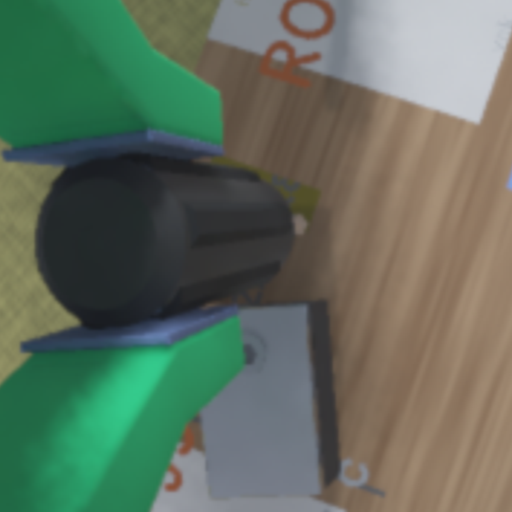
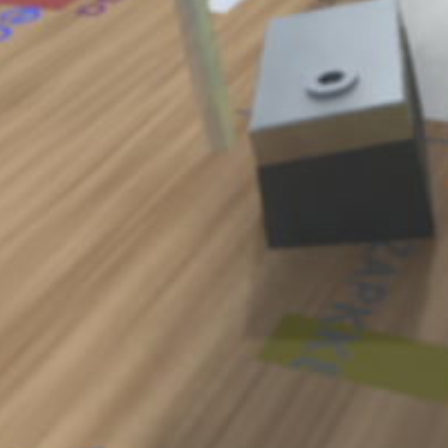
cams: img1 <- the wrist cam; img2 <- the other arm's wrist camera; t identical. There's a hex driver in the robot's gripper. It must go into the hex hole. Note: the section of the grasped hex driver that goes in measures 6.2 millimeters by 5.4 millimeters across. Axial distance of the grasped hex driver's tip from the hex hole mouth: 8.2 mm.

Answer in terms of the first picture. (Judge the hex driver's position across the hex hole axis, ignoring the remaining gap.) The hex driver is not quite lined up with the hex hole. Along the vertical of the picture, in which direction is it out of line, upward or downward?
Upward

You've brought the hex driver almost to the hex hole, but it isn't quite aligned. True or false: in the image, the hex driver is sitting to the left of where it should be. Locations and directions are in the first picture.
False

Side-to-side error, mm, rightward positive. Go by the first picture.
16 mm

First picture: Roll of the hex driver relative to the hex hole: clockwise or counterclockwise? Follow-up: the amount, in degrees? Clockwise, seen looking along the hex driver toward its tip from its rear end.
Can't tell exactly from this view: somewhere between 19.0 degrees clockwise and 14.0 degrees counterclockwise. I'd look again from closer, or from another side.

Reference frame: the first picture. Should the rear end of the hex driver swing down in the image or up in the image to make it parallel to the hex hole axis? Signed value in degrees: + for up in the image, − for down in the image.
4.4

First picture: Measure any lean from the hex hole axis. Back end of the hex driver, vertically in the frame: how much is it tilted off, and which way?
4.4°, down

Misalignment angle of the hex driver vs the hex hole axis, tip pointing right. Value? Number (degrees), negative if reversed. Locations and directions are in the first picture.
4.0

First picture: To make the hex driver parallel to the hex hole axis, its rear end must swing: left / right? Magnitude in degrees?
4.0 degrees right

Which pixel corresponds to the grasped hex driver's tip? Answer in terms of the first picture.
(297, 224)

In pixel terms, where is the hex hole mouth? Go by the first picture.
(245, 354)

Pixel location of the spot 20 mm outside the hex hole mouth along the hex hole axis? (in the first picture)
(230, 361)

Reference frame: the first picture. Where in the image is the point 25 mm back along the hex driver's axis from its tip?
(276, 226)

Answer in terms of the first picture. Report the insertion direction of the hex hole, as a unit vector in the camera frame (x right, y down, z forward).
[-0.07, 0.06, 1.00]

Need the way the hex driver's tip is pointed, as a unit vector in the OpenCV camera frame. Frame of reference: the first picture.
[0.00, -0.02, 1.00]

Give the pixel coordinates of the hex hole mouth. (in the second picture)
(331, 77)

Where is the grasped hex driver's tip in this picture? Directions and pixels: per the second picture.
(221, 146)

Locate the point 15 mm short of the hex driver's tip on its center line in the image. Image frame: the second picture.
(206, 75)

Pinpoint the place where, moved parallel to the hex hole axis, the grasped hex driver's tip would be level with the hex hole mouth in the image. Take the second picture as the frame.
(232, 181)

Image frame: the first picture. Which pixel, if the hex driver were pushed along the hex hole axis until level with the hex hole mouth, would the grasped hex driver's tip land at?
(301, 226)
